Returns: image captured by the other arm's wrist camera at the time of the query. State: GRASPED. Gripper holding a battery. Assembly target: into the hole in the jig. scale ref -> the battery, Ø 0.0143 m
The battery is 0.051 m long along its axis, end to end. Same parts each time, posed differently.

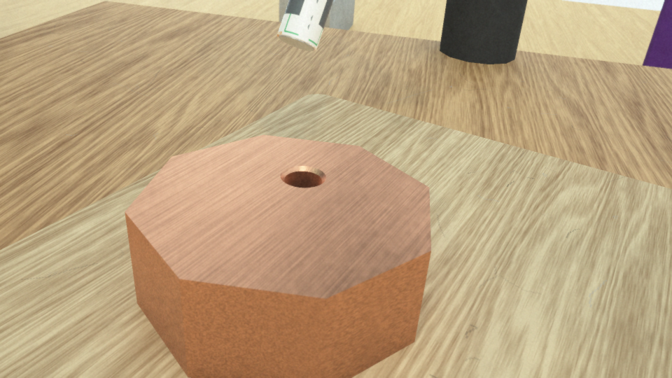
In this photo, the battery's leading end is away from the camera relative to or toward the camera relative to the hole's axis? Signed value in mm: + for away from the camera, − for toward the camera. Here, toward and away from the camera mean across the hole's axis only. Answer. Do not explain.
0.5
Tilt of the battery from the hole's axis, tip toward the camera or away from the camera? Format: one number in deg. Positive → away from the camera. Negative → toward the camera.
-28
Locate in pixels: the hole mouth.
(303, 176)
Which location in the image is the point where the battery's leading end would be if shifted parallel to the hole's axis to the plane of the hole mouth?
(292, 175)

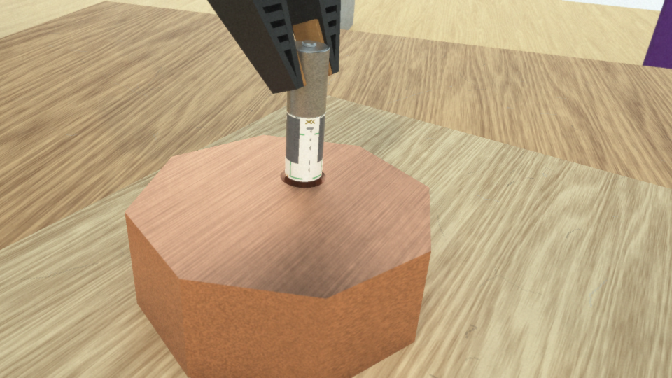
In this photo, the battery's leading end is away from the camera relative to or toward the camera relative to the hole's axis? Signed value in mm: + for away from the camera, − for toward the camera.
0.0
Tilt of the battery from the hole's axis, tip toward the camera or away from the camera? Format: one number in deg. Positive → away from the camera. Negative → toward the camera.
0
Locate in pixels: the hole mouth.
(303, 176)
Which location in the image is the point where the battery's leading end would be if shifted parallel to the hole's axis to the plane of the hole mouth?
(303, 176)

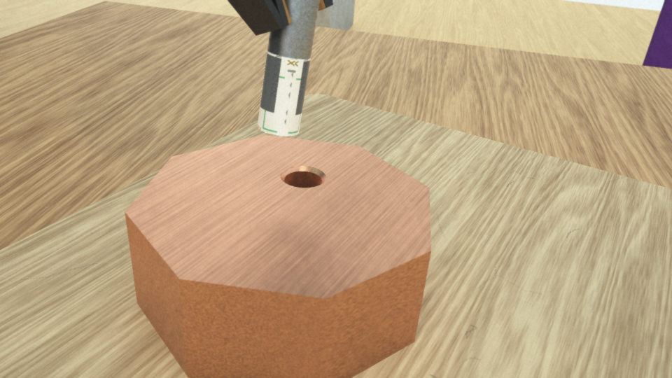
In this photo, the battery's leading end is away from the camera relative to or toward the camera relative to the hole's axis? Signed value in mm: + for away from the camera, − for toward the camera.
-14.1
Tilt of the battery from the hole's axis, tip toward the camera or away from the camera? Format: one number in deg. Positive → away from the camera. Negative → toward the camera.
-7
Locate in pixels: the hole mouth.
(303, 176)
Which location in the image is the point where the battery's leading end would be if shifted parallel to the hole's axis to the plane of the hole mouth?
(276, 193)

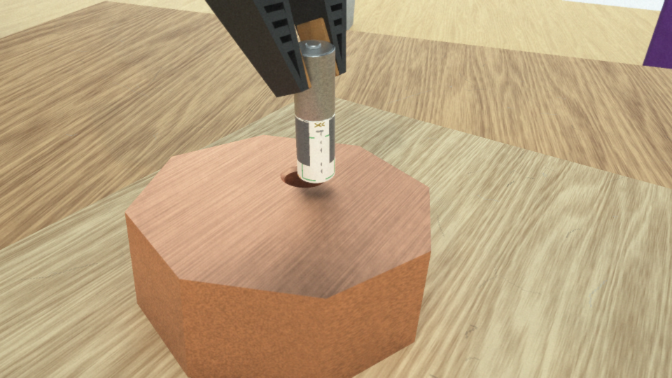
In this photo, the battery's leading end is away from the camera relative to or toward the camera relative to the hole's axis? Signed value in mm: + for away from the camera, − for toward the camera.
-4.1
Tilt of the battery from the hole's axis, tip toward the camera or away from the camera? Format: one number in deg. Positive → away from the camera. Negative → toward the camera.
6
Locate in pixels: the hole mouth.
(303, 176)
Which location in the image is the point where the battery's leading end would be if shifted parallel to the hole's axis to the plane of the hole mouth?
(315, 182)

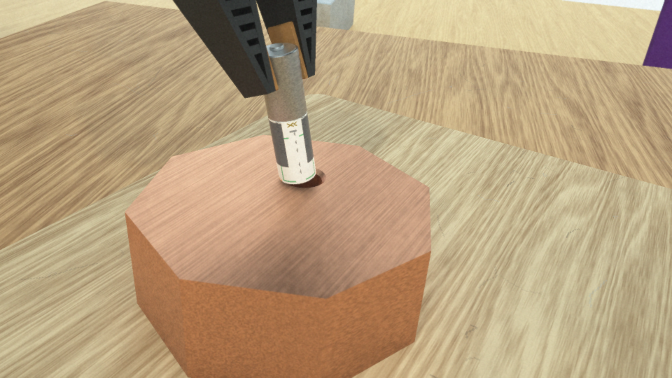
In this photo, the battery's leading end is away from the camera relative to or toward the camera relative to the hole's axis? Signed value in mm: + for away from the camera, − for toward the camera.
-1.4
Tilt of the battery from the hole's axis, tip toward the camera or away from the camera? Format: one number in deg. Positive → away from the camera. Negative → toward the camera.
3
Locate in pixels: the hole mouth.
(303, 176)
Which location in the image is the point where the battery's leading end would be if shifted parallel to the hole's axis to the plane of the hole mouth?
(297, 177)

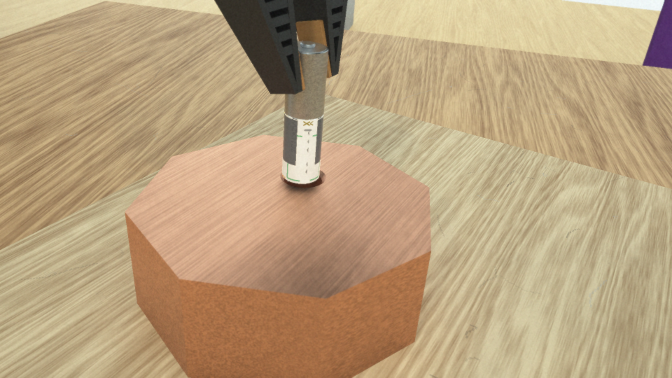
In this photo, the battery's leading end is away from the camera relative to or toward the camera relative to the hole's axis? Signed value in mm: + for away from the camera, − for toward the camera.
-2.3
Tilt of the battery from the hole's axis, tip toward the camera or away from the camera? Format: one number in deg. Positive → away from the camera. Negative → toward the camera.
0
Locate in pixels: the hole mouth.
(303, 176)
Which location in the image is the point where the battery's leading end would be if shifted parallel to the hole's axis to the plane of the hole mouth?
(300, 179)

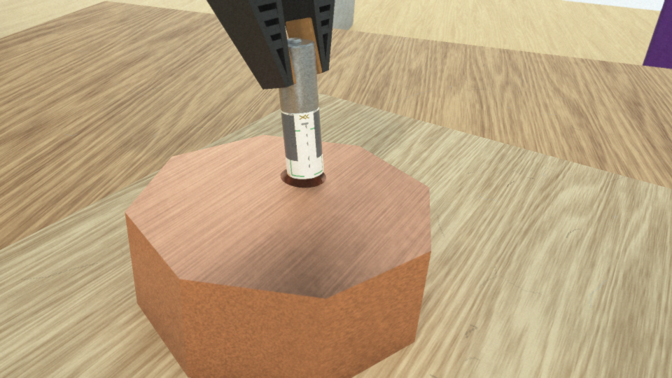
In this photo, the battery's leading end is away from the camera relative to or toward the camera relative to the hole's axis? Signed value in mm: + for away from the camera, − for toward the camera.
1.6
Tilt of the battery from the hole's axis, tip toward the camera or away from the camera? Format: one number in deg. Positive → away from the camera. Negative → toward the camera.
-4
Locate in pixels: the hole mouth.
(303, 176)
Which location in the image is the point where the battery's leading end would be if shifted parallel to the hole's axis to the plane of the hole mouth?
(305, 174)
